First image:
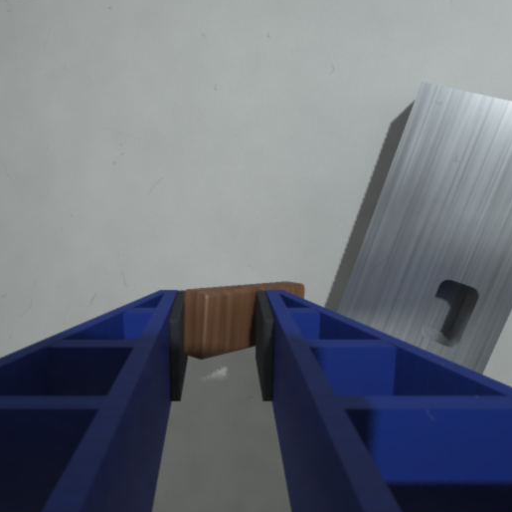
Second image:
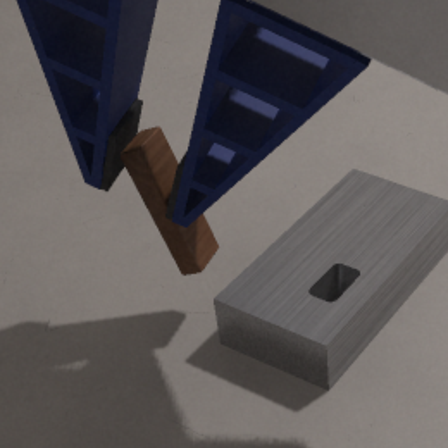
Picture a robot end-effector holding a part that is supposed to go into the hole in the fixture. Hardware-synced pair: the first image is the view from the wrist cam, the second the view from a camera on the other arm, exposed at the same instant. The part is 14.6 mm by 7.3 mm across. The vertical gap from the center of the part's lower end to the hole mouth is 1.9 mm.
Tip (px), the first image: (292, 307)
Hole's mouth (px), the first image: (449, 313)
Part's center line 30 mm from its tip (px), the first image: (223, 319)
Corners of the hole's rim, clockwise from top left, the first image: (442, 277), (481, 290), (456, 349), (418, 335)
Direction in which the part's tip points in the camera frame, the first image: [0.66, 0.02, 0.75]
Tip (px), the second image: (201, 261)
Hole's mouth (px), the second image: (334, 282)
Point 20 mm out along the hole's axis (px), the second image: (332, 227)
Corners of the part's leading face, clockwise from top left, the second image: (200, 250), (221, 246), (202, 273), (181, 276)
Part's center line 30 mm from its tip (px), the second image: (155, 171)
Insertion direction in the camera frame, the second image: [-0.01, 0.71, 0.70]
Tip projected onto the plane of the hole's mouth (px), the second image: (202, 266)
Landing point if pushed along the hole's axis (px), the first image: (294, 306)
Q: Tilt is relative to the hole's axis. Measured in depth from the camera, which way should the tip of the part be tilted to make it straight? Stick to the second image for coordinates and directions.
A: Away from the camera
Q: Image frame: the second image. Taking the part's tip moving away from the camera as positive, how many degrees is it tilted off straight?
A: -13°
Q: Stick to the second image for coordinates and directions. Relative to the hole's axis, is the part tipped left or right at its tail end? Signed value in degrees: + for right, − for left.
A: -17
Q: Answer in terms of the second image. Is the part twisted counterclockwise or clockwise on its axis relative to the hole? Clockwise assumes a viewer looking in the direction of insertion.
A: Counterclockwise
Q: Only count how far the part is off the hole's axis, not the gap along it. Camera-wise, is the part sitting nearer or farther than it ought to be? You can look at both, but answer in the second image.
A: farther
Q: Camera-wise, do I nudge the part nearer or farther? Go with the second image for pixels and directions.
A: nearer
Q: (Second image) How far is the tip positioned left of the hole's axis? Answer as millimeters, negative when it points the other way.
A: +38.0
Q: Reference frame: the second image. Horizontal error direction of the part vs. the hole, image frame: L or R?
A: L
